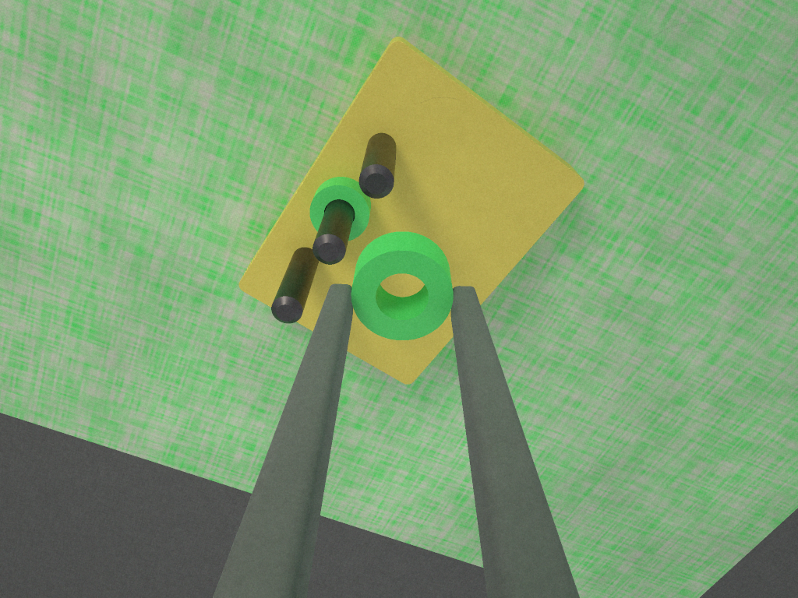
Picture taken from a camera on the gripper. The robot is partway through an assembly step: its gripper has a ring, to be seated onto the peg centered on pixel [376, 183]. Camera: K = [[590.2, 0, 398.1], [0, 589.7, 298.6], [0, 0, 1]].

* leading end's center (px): [402, 275]
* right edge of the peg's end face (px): [387, 184]
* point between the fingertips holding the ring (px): [402, 300]
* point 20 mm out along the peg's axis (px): [372, 206]
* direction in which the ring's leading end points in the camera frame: [0.01, -0.47, 0.88]
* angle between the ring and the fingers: 0 degrees
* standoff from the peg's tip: 47 mm
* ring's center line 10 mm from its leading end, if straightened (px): [402, 295]
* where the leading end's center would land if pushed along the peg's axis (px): [403, 205]
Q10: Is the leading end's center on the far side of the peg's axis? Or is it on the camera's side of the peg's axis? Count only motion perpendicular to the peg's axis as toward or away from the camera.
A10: far side
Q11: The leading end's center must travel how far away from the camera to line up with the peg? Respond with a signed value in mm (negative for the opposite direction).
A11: -6
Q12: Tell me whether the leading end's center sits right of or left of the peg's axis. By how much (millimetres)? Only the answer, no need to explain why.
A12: right, 9 mm
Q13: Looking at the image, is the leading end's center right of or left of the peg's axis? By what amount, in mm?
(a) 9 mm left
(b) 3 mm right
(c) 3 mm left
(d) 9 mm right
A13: d
